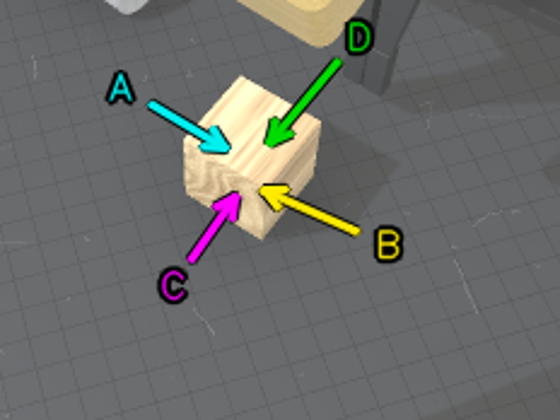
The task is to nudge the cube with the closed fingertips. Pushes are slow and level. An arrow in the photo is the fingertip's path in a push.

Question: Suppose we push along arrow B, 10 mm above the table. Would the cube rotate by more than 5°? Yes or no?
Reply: Yes
